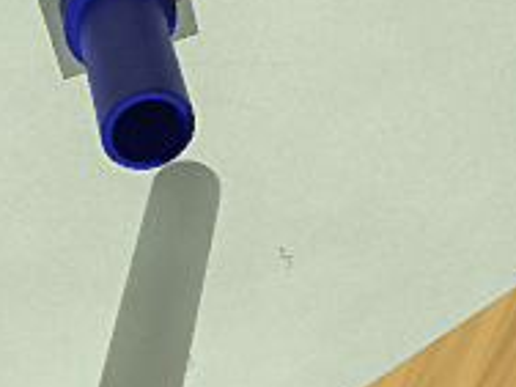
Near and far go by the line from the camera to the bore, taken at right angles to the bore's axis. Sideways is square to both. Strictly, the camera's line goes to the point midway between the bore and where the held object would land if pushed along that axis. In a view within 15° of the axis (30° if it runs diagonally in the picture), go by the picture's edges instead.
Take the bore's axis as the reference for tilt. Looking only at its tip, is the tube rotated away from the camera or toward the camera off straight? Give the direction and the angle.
Away from the camera, 7°
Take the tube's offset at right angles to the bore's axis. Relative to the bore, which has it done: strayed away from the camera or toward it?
away
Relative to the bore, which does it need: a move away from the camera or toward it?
toward
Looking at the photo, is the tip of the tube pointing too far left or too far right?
It's pointing too far right.
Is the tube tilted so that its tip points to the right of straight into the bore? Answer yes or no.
yes
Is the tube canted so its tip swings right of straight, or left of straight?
Right
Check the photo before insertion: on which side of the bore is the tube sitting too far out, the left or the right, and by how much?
The right, 2.7 mm
